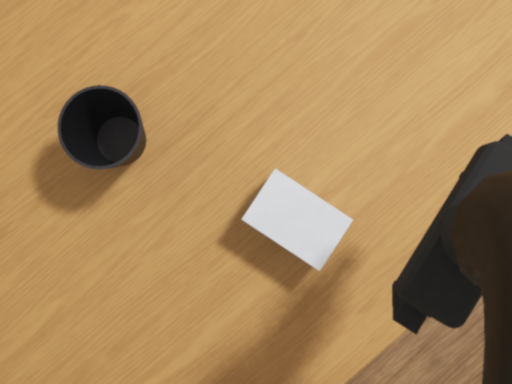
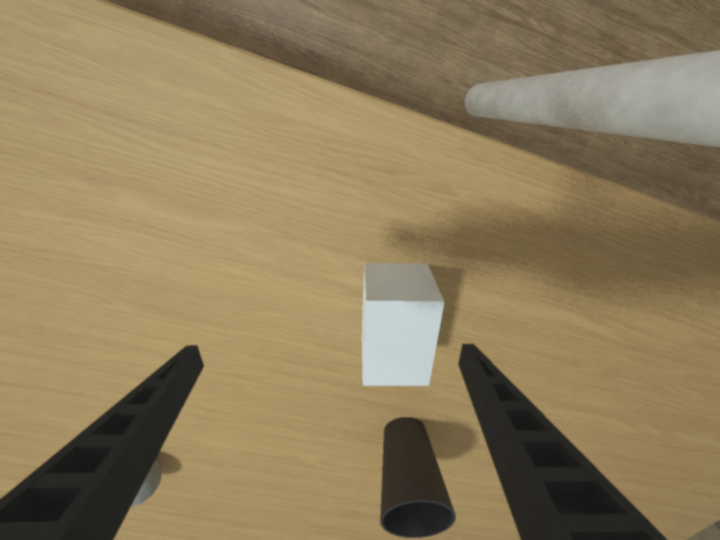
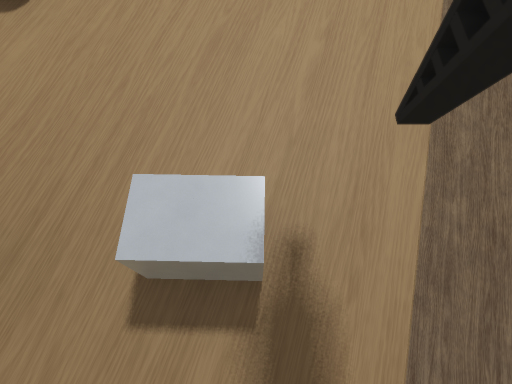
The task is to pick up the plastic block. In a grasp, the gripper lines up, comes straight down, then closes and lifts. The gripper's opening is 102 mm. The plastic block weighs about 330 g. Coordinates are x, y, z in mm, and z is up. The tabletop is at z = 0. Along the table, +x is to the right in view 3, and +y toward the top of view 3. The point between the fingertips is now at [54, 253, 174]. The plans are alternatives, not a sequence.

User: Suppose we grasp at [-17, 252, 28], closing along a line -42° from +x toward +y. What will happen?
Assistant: It slips out as the fingers close.

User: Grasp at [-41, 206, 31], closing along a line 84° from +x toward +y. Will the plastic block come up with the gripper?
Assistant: Yes.

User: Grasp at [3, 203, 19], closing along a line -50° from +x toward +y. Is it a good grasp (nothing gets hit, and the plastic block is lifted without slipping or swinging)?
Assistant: No.

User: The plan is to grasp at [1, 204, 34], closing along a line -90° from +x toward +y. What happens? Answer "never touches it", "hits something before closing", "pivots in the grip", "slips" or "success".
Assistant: success

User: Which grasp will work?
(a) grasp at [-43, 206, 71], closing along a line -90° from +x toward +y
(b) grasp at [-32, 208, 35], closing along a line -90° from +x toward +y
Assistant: (b)

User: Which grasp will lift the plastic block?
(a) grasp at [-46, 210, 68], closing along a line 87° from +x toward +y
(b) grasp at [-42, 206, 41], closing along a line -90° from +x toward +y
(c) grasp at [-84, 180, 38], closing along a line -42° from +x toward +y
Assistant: (b)

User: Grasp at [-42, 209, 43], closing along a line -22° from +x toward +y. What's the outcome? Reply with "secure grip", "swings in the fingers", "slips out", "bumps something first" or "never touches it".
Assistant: bumps something first

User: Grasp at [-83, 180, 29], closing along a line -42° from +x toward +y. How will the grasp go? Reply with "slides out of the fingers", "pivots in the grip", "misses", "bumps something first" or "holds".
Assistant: slides out of the fingers

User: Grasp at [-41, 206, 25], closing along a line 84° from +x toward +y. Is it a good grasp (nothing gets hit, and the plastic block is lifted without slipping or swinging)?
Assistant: Yes.

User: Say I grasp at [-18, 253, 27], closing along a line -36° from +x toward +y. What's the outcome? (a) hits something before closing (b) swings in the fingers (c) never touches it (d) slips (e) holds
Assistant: d

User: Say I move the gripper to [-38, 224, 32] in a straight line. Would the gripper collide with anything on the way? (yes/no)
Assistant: yes

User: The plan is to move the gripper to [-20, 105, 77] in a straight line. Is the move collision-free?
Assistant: Yes.
